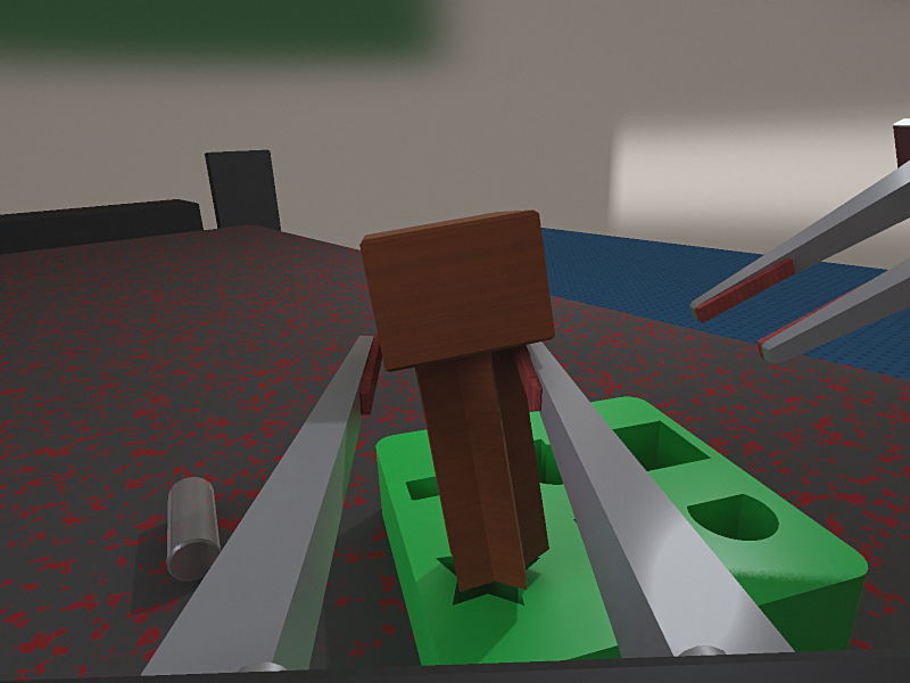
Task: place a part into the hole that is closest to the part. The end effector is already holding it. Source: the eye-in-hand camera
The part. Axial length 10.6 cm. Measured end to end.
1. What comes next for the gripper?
Tilt the part's top 8 degrees right and 6 degrees closer to the camera, pivoting on its tip. Turn it 7 degrees counterclockwise, as seen from its top. Move the part 3.3 mm left. Then slide it straight in.
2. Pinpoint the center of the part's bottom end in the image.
(497, 563)
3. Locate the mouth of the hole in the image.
(487, 570)
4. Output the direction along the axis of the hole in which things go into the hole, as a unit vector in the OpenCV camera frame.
[0.04, 0.94, 0.33]
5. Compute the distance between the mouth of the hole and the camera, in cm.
19.5 cm
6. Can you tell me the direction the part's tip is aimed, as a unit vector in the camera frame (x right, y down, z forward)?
[0.17, 0.96, 0.23]
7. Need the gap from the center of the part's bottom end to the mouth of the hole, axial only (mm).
2.6
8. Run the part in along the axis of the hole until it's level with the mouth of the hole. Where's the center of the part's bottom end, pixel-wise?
(498, 570)
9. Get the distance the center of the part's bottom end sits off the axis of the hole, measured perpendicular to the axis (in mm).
3.3
